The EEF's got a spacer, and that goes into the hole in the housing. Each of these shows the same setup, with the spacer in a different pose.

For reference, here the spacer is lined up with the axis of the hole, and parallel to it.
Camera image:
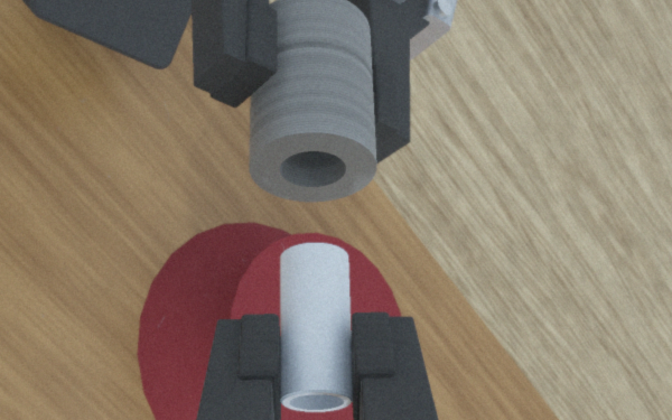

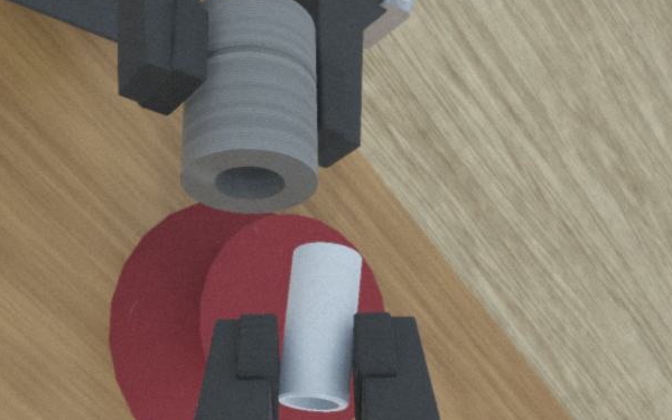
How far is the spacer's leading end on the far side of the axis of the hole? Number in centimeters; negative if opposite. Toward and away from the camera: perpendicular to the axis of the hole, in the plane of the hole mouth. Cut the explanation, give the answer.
0.61
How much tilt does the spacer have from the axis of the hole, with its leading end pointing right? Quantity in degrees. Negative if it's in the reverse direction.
7
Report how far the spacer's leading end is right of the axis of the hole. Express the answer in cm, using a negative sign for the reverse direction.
1.38
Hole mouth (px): [249, 183]
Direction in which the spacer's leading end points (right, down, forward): [0.10, -0.95, 0.31]

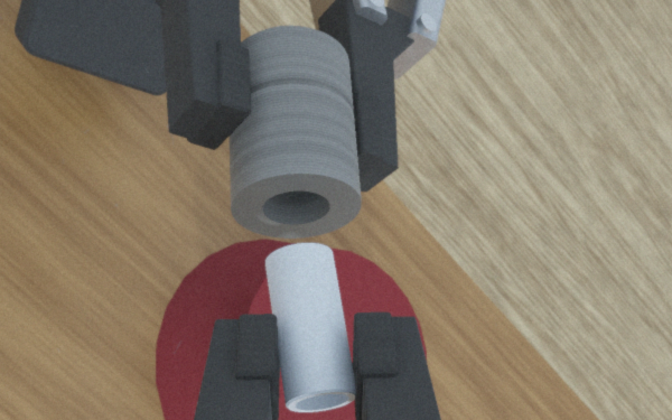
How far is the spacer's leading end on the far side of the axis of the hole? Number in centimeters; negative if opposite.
0.00
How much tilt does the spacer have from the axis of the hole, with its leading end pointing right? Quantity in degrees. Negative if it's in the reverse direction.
-5
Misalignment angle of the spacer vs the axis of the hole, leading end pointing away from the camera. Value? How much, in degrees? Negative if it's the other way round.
-1
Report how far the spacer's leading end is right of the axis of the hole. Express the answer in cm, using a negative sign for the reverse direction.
0.00
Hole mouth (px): [296, 208]
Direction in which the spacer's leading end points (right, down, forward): [-0.15, -0.93, 0.34]

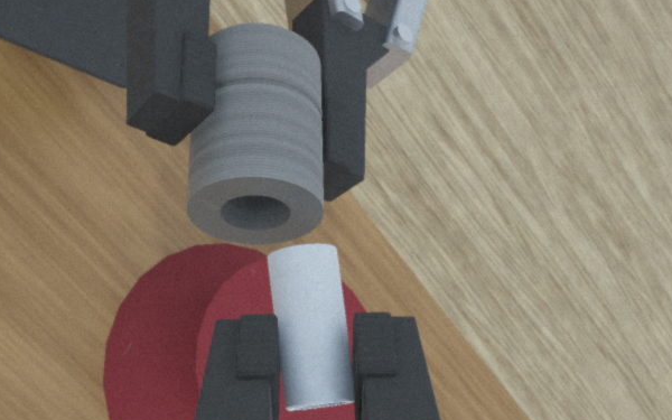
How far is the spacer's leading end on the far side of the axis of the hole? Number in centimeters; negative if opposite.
0.20
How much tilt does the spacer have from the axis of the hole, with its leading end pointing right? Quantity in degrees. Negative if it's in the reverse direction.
-7
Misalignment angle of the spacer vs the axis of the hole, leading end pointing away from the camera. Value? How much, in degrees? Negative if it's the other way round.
-13
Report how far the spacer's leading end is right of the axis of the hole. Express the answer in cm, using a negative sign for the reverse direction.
0.82
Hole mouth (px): [255, 213]
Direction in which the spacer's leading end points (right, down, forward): [-0.13, -0.98, 0.15]

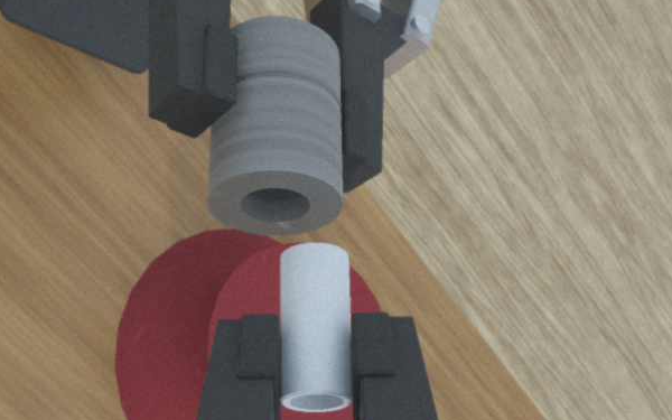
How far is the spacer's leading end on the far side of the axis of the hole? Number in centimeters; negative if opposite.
0.44
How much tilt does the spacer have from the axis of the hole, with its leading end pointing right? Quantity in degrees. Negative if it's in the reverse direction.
0
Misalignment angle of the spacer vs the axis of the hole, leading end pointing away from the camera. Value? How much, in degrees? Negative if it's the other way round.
1
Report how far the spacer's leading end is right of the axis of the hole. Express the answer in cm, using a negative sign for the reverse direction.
0.71
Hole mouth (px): [275, 205]
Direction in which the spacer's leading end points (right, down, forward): [-0.02, -0.93, 0.37]

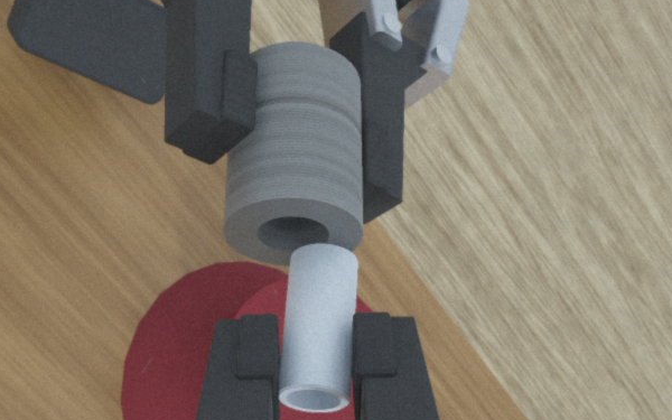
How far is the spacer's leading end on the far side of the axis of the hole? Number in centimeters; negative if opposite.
0.87
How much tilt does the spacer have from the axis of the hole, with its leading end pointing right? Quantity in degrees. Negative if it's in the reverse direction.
4
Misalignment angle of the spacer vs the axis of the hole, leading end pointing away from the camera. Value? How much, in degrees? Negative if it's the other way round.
4
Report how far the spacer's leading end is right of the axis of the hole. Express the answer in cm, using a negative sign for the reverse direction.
0.56
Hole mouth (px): [293, 234]
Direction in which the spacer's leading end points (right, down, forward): [0.07, -0.89, 0.45]

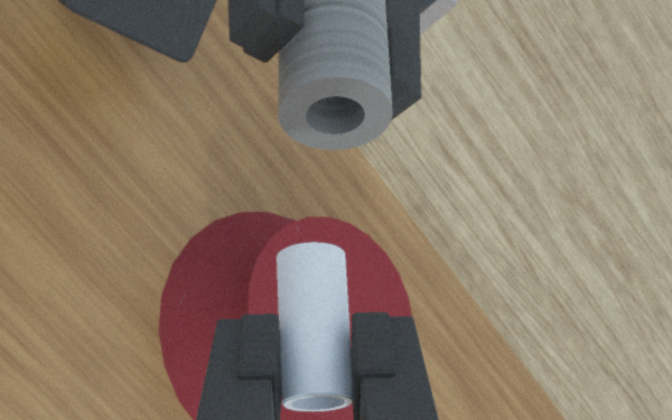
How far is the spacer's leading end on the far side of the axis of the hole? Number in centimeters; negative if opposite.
-1.08
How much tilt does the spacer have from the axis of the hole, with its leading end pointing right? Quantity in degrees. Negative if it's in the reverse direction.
-2
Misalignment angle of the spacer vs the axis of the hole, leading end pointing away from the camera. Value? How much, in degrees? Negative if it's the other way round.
-5
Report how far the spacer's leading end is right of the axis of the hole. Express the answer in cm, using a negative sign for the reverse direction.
-0.54
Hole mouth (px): [335, 115]
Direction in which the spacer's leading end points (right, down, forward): [-0.05, -0.94, 0.32]

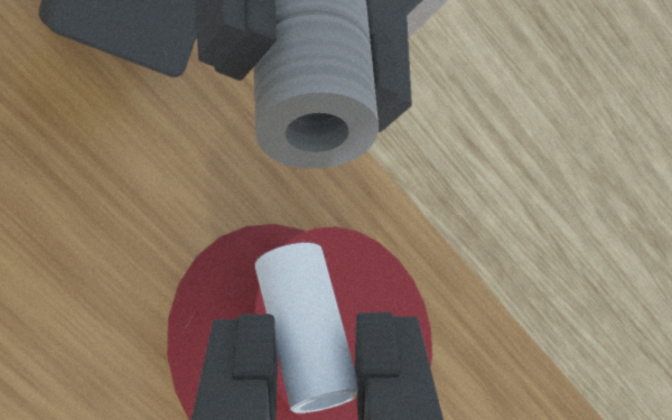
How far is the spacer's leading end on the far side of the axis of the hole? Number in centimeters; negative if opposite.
-0.27
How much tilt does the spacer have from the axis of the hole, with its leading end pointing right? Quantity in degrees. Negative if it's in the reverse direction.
-11
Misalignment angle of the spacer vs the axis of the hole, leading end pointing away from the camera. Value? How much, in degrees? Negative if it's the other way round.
-8
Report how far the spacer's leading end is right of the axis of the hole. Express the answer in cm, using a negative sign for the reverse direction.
-0.66
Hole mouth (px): [317, 133]
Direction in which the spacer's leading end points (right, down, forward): [-0.25, -0.93, 0.27]
